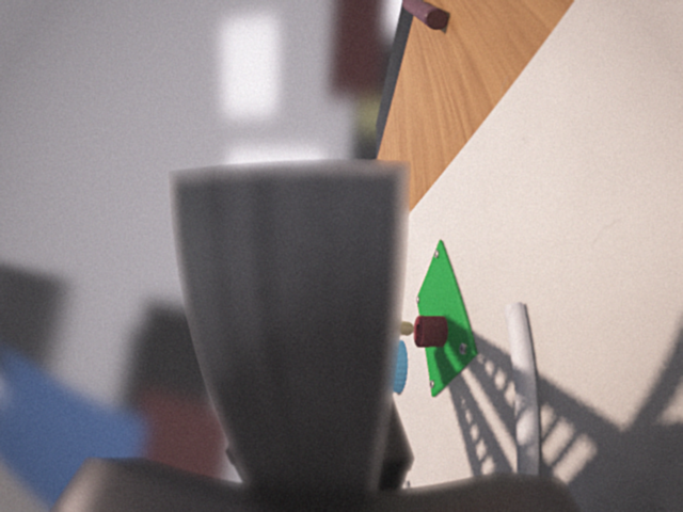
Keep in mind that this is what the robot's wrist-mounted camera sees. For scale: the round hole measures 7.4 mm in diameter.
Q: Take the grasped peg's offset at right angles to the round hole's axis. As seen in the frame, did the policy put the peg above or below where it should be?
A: Above
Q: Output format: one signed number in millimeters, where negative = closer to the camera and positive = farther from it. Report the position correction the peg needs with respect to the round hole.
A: 2.5
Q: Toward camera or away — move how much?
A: 2.5 mm away from the camera.
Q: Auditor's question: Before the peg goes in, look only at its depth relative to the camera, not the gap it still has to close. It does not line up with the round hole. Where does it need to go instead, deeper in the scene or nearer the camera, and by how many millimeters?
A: Deeper in the scene, 2.5 mm
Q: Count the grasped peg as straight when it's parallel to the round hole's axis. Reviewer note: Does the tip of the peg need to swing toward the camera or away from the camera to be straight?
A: The tip needs to swing 11.7° toward the camera.
